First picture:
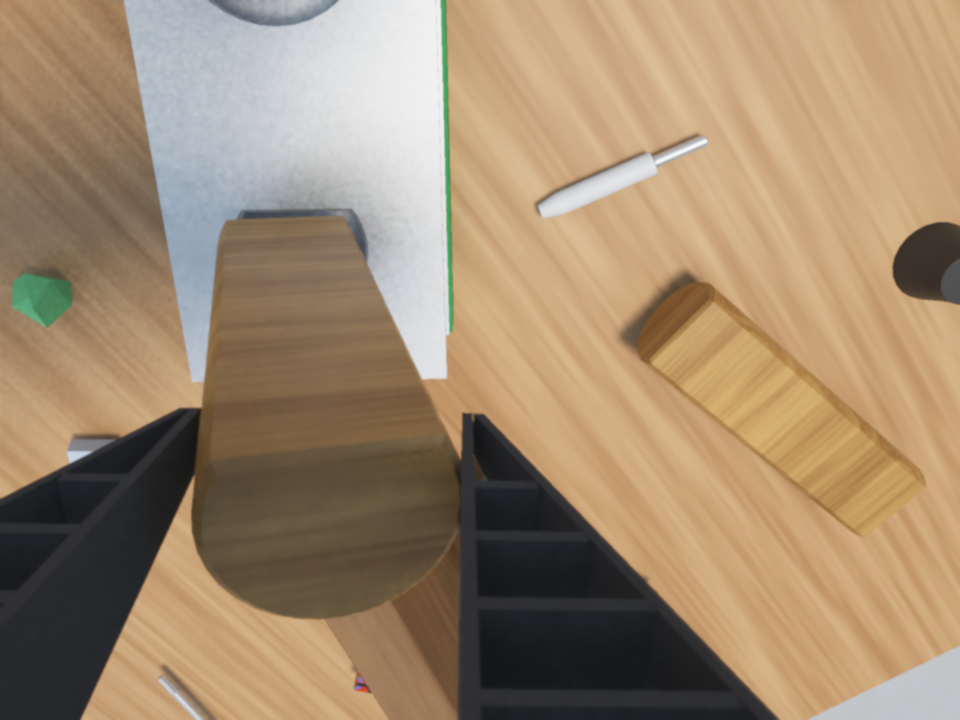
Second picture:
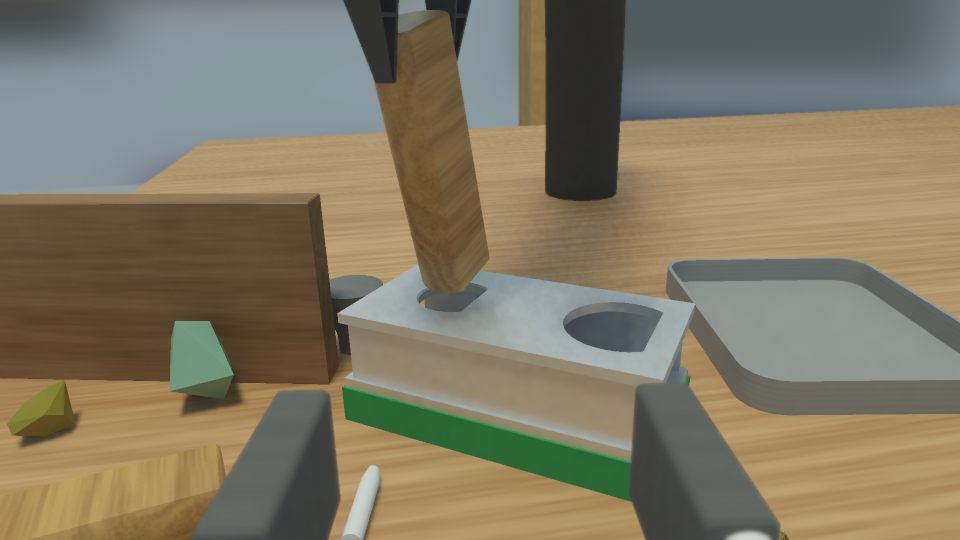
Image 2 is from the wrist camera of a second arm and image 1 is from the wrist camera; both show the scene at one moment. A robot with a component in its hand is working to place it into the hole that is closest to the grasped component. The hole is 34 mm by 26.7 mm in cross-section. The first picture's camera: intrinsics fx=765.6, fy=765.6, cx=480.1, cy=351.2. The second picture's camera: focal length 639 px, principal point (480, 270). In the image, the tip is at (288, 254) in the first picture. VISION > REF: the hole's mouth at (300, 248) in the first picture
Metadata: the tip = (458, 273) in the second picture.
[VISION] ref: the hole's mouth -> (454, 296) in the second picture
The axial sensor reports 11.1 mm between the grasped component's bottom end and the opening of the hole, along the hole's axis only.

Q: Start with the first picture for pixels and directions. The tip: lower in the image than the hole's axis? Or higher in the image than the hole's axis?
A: higher
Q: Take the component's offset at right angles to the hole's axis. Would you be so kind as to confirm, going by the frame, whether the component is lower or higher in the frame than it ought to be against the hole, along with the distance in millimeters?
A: Higher, 2 mm
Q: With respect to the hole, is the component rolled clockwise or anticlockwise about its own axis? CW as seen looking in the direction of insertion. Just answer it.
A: clockwise
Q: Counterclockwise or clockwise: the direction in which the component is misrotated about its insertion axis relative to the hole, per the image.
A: clockwise
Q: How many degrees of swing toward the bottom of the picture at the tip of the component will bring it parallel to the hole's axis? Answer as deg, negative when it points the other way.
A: +1
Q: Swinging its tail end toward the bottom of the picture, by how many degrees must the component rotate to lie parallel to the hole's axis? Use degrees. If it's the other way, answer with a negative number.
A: -1
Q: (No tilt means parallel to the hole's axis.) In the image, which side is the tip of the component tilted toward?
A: Left
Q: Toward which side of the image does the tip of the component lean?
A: Left
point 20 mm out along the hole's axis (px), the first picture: (284, 272)
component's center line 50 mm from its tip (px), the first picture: (301, 329)
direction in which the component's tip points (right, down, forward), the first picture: [-0.27, -0.40, 0.87]
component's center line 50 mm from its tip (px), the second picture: (438, 175)
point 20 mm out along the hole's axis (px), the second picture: (453, 255)
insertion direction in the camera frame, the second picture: [0.02, 0.94, 0.35]
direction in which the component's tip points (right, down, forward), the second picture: [0.15, 0.82, 0.55]
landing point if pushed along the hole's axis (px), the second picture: (459, 296)
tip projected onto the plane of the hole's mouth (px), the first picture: (297, 241)
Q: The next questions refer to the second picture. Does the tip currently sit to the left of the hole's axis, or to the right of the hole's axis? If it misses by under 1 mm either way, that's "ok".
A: right
